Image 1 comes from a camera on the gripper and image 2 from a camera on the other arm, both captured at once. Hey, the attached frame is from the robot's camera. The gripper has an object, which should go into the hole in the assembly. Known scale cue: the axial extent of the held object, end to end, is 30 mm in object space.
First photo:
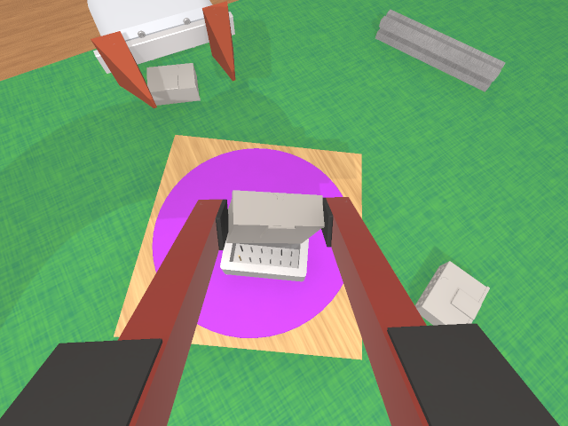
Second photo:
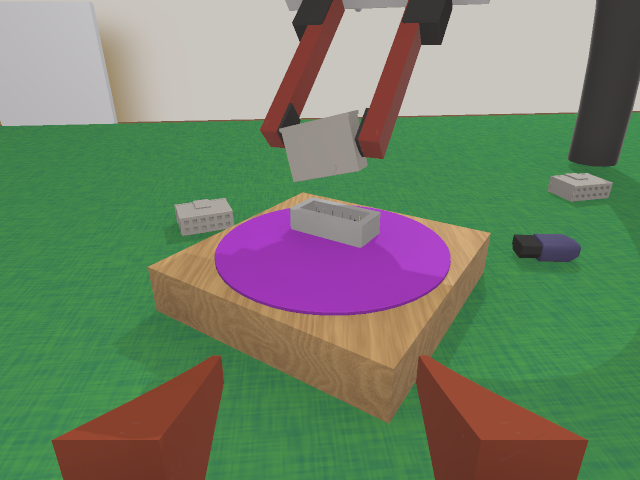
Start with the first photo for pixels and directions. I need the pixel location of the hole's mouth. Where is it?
(265, 252)
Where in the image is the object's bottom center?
(264, 229)
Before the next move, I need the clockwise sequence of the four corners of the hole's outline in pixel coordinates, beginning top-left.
(233, 237), (300, 243), (298, 268), (229, 261)
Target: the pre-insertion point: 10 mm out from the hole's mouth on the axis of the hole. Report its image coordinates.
(264, 247)
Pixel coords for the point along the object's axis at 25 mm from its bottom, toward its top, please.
(278, 212)
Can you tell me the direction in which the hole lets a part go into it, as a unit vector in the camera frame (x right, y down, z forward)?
[-0.05, 0.40, 0.91]
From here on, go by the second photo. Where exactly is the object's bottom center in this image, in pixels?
(330, 174)
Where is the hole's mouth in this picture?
(334, 210)
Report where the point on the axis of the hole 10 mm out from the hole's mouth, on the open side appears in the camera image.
(334, 194)
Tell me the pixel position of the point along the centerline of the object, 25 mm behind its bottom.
(320, 128)
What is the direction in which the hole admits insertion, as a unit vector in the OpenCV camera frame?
[0.01, 0.90, 0.43]
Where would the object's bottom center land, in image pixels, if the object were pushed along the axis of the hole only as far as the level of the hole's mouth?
(330, 213)
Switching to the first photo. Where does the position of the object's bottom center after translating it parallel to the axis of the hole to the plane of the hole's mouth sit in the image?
(266, 243)
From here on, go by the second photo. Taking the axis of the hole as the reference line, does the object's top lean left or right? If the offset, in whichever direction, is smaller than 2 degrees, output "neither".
left
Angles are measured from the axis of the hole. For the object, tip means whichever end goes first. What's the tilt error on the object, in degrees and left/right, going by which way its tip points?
13° right
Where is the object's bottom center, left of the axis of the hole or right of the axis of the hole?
left
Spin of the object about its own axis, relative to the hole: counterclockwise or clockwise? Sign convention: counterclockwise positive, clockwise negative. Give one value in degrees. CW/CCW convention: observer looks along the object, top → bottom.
11
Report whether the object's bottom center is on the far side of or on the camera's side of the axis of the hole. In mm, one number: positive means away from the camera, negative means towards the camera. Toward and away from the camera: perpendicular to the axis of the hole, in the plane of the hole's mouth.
-4.5
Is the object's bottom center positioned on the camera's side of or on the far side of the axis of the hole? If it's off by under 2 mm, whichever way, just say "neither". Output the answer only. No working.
camera's side
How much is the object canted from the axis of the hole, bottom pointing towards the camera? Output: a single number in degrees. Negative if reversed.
9
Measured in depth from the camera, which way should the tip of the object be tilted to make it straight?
Away from the camera
